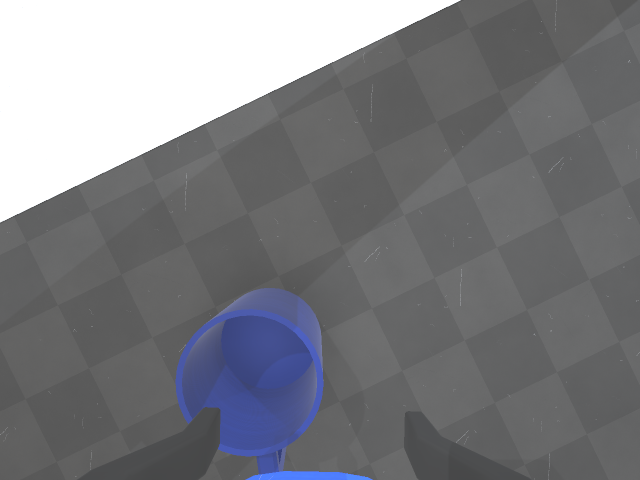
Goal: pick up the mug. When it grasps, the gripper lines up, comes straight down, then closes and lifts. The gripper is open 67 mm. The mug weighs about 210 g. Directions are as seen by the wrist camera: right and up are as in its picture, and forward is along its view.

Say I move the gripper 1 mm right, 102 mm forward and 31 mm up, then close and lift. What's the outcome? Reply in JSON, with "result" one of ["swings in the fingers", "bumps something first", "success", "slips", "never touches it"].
{"result": "bumps something first"}

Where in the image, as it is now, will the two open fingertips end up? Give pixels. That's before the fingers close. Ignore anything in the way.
[266, 295] and [368, 298]

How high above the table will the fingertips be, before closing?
45 mm

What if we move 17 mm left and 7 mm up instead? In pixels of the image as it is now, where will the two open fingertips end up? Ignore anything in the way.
[172, 406] and [357, 410]

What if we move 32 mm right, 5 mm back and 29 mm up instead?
[307, 351] and [498, 355]

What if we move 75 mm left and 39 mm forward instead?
[86, 383] and [227, 385]
